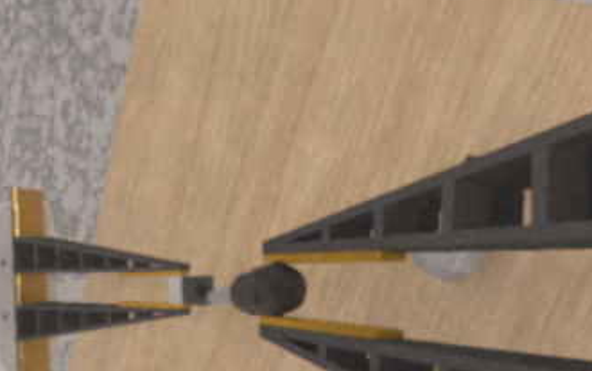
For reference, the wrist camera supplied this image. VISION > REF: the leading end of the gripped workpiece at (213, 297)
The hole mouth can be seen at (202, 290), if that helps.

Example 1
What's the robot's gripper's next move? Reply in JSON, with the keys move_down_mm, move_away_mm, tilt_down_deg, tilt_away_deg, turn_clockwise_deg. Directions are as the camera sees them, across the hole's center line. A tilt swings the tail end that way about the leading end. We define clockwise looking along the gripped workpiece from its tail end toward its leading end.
{"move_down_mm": -2.8, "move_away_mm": 0.7, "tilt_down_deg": 2, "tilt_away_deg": 21, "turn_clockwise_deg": -14}
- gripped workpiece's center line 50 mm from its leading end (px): (233, 294)
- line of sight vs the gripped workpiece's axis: 9°
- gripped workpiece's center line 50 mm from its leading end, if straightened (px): (277, 303)
